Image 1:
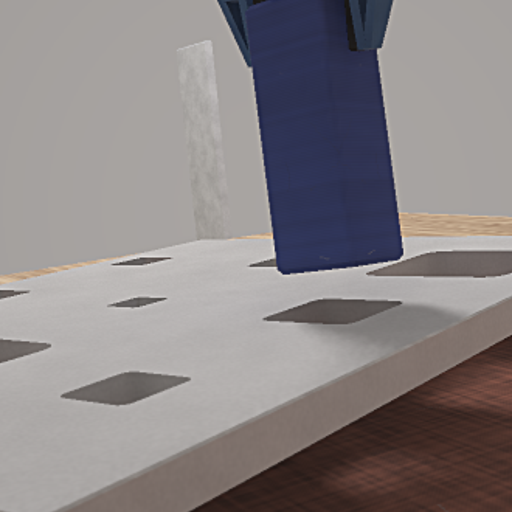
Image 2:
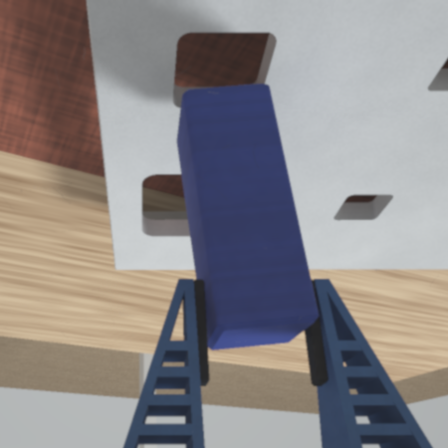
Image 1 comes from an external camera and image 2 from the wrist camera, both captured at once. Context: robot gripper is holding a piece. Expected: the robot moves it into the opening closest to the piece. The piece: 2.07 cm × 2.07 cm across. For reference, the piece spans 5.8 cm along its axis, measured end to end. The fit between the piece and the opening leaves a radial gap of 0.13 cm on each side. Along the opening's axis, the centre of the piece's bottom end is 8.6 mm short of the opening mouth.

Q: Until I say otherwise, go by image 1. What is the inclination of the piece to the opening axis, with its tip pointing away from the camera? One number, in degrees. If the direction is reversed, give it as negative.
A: -7.4
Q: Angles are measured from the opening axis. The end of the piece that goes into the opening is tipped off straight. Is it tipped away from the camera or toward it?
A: toward
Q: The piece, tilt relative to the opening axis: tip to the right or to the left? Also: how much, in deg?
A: Right, 1.8°
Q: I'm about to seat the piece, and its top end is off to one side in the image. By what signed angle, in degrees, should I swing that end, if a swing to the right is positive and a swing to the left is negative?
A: 1.8°
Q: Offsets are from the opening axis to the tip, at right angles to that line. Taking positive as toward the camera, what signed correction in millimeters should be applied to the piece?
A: +3.2 mm
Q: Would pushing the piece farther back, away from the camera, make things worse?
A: Yes
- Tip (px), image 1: (341, 267)
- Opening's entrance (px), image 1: (333, 310)
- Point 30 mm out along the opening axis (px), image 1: (319, 169)
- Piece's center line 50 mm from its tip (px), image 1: (312, 38)
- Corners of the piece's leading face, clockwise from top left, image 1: (282, 275), (331, 267), (400, 259), (352, 267)
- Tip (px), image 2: (219, 112)
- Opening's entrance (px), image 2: (221, 73)
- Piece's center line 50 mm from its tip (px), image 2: (252, 301)
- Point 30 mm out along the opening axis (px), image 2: (229, 172)
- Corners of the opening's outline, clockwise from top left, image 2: (177, 32), (279, 32), (257, 108), (172, 108)
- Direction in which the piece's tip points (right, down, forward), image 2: [-0.10, -0.95, 0.29]
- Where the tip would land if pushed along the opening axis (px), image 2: (217, 86)
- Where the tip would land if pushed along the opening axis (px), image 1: (345, 306)
